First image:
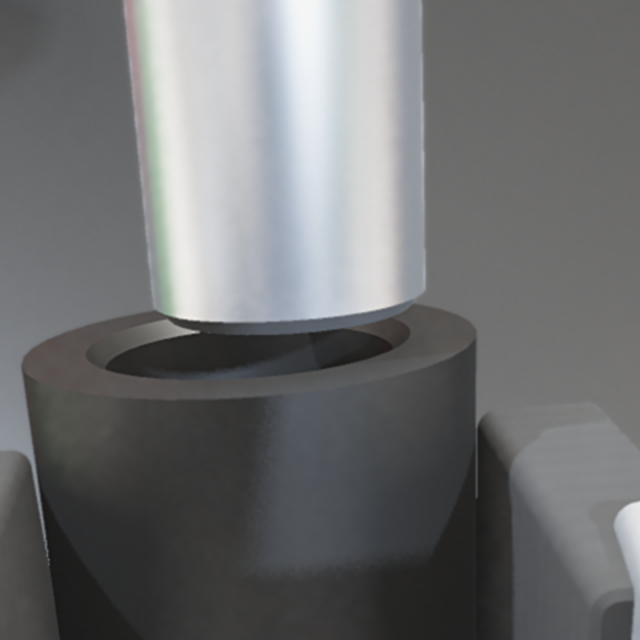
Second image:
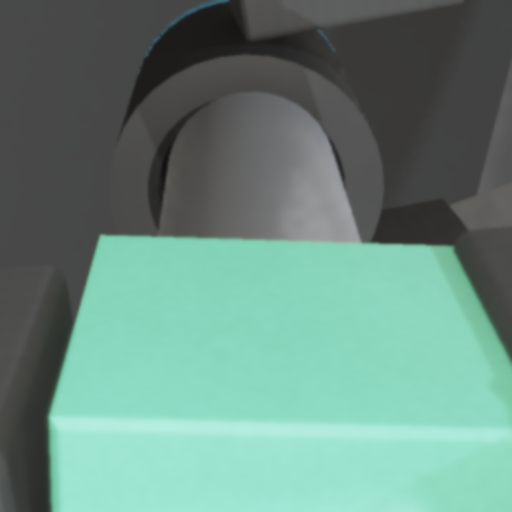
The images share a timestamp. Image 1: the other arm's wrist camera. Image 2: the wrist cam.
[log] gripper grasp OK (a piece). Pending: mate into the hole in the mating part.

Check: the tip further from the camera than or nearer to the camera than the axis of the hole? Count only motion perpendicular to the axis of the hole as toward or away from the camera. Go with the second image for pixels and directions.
Nearer
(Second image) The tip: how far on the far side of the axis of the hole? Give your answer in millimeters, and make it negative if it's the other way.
-3
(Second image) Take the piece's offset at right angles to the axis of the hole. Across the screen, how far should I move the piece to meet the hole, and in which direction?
1 mm to the left
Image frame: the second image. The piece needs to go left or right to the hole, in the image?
Left
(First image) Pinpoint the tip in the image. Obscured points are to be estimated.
(288, 308)
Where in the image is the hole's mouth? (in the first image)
(247, 339)
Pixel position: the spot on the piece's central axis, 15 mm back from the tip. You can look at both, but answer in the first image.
(277, 105)
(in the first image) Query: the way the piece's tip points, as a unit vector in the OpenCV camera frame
[0.07, 0.94, 0.33]
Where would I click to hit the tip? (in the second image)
(251, 171)
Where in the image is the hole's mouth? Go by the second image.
(246, 192)
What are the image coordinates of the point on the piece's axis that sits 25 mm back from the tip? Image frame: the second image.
(256, 240)
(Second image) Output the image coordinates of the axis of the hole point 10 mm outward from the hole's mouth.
(248, 217)
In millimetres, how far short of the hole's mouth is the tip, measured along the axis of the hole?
2 mm
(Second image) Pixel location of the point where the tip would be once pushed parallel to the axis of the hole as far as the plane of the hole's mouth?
(250, 165)
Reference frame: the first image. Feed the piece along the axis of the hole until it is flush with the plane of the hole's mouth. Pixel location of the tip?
(290, 338)
